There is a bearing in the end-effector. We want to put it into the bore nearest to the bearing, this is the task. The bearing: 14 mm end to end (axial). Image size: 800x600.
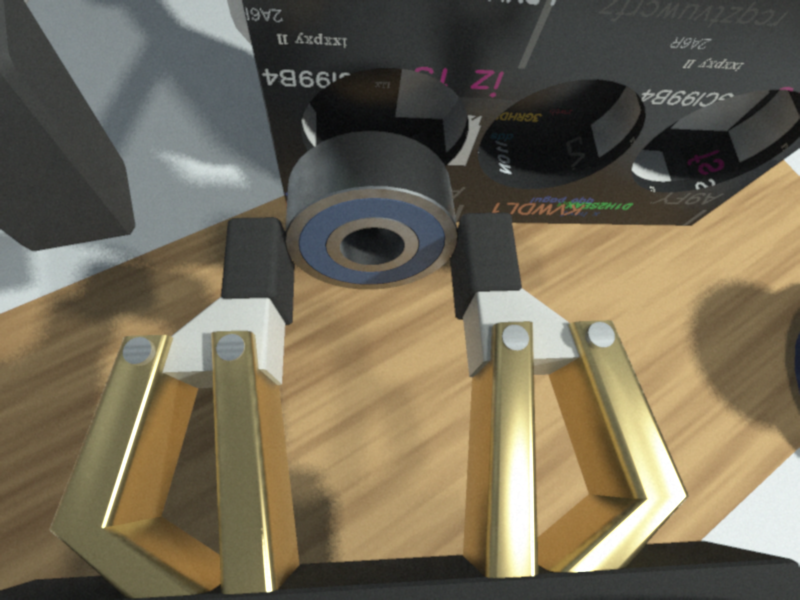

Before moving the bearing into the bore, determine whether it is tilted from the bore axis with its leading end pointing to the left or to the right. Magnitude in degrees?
Left, 1°
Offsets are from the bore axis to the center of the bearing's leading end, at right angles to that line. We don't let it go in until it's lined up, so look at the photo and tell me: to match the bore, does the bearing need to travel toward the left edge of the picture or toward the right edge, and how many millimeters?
Toward the right edge, 4 mm
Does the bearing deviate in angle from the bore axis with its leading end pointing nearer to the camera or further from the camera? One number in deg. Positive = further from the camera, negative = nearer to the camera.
8
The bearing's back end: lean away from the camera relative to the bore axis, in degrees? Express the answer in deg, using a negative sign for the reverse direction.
-8
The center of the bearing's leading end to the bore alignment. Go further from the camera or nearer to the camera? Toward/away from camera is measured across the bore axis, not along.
Nearer
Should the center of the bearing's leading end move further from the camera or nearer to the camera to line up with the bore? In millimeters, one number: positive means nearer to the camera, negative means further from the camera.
6
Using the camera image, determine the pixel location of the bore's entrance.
(385, 136)
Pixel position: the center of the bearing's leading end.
(370, 195)
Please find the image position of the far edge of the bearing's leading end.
(373, 243)
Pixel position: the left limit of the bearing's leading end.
(289, 199)
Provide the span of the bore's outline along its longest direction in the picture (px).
167 px
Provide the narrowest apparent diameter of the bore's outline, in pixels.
117 px
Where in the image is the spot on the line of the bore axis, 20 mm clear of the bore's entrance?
(389, 218)
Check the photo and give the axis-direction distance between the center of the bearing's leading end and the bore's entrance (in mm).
11 mm
